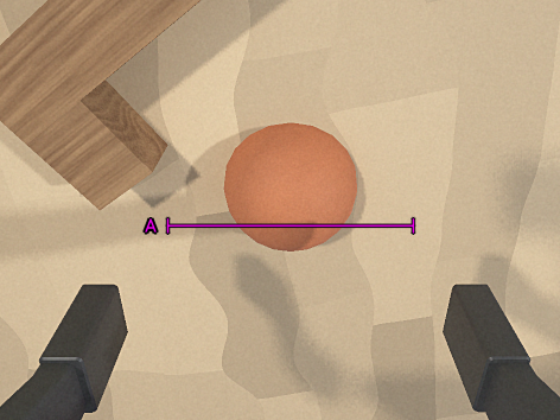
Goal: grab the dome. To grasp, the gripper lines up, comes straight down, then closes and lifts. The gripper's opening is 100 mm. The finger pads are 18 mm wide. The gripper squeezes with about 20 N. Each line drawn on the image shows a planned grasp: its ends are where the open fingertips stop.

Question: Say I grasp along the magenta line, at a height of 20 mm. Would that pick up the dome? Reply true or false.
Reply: false
